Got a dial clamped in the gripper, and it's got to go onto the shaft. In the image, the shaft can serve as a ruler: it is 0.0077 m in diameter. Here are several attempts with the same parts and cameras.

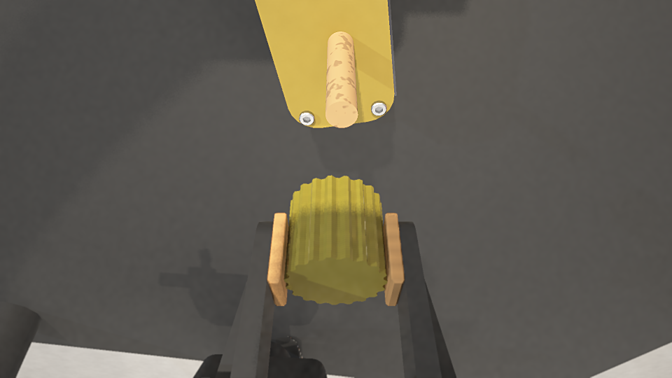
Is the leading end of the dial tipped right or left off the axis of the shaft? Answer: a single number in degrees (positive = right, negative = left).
0.0
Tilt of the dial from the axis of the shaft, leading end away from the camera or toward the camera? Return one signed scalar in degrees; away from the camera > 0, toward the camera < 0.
-3.5
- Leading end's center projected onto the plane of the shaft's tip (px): (335, 135)

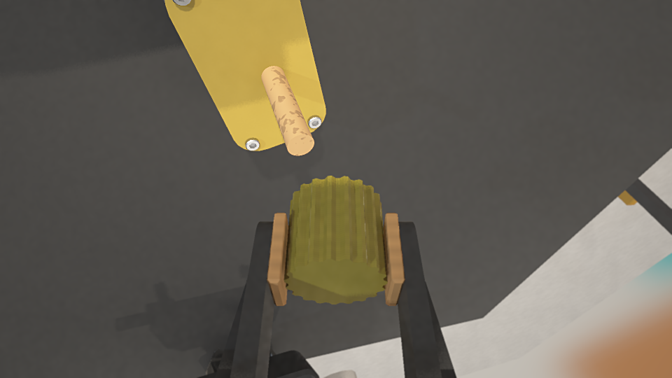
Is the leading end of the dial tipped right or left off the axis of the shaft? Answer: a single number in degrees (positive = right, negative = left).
18.5
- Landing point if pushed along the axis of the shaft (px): (297, 115)

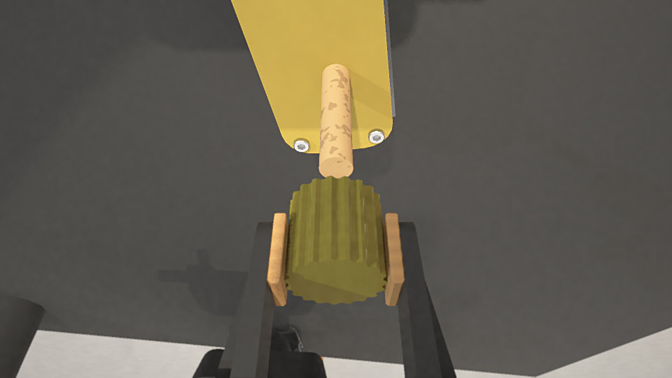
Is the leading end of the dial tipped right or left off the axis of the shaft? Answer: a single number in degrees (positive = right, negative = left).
-0.1
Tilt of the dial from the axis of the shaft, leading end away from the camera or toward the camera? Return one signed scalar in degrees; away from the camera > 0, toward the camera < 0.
0.0
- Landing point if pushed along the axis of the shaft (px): (335, 168)

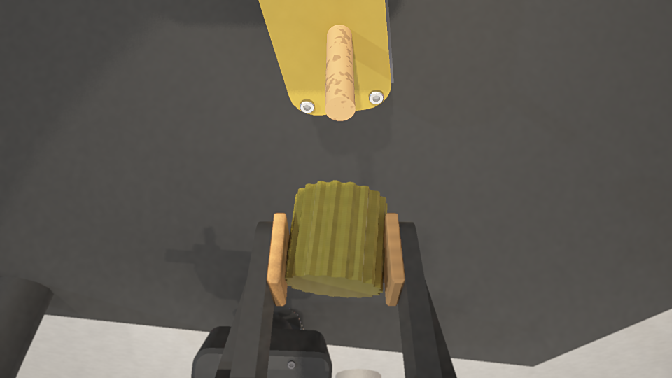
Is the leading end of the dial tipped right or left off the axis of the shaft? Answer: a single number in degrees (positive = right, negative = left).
6.1
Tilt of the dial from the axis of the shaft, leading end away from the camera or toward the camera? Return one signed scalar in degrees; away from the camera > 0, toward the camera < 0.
-14.1
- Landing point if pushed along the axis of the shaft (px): (340, 108)

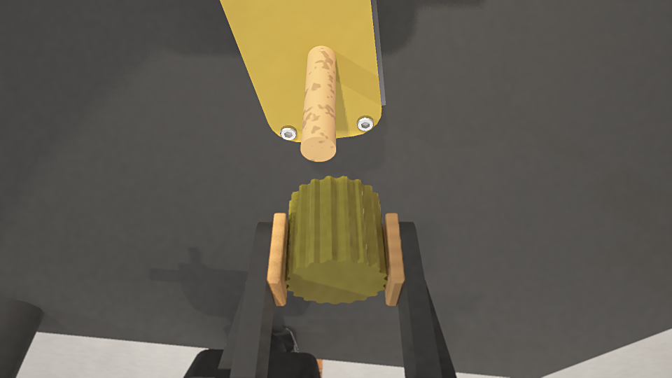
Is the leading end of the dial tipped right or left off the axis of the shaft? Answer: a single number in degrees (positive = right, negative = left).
-1.3
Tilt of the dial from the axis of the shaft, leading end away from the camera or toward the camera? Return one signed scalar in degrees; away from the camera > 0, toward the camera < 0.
-1.2
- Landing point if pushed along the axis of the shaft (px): (334, 166)

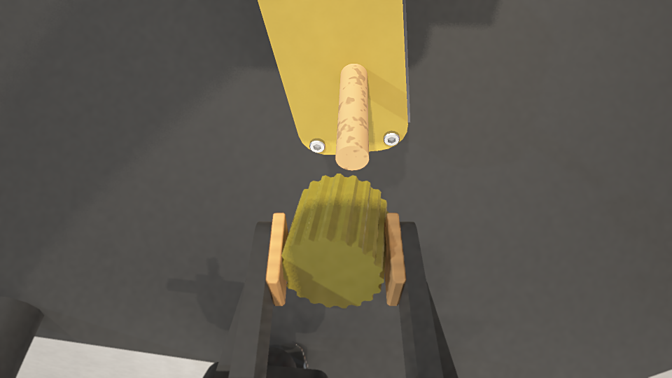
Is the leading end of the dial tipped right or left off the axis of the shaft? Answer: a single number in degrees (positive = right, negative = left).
5.8
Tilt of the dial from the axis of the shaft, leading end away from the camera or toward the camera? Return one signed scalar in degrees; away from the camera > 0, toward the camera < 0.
9.3
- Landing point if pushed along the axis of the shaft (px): (345, 165)

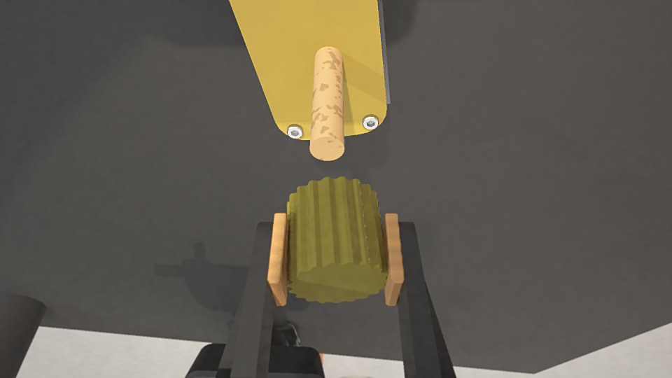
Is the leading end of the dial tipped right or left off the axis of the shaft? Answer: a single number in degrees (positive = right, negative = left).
-4.0
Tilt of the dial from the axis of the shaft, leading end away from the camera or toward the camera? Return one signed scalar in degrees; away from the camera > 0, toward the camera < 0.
-2.9
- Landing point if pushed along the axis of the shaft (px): (333, 159)

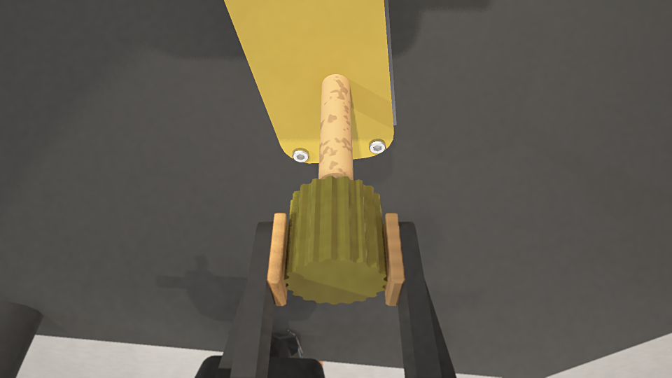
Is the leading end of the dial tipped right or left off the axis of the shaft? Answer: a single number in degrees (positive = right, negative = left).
0.0
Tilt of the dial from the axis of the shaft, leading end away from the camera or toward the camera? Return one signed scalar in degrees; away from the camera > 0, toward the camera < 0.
0.0
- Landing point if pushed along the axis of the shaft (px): (335, 184)
